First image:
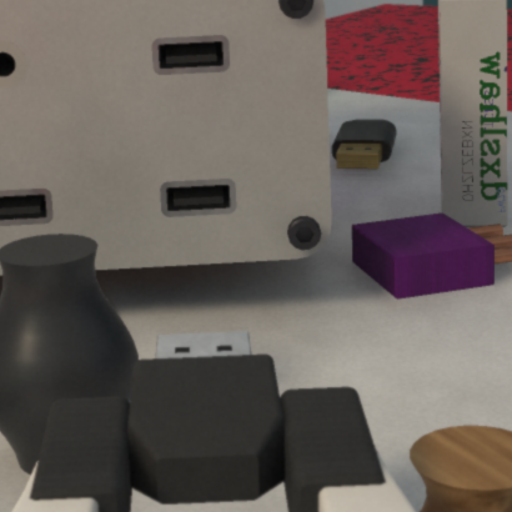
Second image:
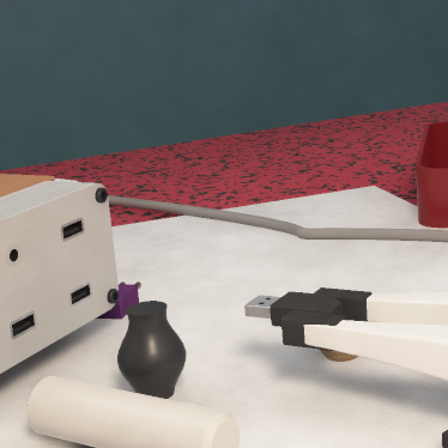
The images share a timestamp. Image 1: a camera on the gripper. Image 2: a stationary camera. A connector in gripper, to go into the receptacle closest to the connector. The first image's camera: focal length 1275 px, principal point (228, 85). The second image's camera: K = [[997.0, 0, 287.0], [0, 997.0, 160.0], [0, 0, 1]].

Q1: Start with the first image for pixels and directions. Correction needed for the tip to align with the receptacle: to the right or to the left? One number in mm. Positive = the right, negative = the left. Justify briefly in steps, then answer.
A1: Tip at (203, 348), receptacle at (198, 197)
Gap along the axis ≈ 81.6 mm
Pushed straight in, it lands at (197, 183)
Its miss has a component of 0.5 px to the left
Scale that way ≈ 5.17 px/mm
Offset = 0.5 / 5.17 = 0.1 mm
Answer: 0.1
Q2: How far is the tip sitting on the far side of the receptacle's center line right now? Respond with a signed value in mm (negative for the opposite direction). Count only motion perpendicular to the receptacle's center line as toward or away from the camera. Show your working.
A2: The first image: tip at (203, 348), receptacle at (198, 197)
The second image: tip at (252, 305), receptacle at (80, 294)
Let g be the gap along the axis, d the offset away from the first image's camera, and s the offset to the right in the first image
s ≈ -0.1 mm
In the first image it looks 19.6 mm out along the axis: 0.27 g + 0.96 d = 19.6
In the second image it looks 63.9 mm out along the axis: 0.79 g + 0.23 d + 0.56 s = 63.9
Solving: g = 81.7 mm, d = -2.6 mm
Answer: -2.6
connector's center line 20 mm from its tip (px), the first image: (205, 415)
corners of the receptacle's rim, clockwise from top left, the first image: (166, 187), (229, 184), (230, 207), (167, 211)
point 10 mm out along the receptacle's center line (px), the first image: (198, 212)
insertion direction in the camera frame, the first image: [-0.03, -0.19, 0.98]
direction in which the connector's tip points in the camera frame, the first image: [-0.03, -0.18, 0.98]
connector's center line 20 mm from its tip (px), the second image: (299, 310)
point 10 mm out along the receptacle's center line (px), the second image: (100, 296)
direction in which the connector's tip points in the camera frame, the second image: [-0.89, -0.02, 0.45]
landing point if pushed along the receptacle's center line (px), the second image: (79, 287)
